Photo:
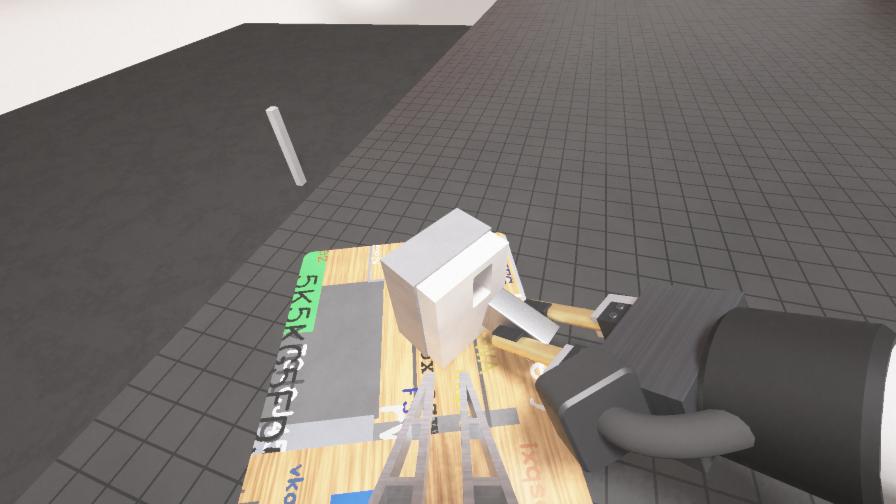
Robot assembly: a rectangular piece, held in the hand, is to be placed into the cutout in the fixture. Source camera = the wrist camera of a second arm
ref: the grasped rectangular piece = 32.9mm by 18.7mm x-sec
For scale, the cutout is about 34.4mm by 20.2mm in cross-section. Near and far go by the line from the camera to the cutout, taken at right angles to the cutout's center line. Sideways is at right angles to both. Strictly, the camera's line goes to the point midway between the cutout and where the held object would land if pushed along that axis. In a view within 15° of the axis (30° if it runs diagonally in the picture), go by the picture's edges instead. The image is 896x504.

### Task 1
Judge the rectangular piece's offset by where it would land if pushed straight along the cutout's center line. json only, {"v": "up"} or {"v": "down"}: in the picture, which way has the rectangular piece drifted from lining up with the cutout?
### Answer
{"v": "down"}
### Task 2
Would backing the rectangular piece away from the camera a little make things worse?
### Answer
Yes
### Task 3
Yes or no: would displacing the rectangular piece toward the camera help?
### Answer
Yes
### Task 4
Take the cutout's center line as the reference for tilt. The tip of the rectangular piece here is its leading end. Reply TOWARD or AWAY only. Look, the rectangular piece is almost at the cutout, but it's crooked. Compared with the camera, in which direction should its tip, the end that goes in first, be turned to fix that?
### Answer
AWAY
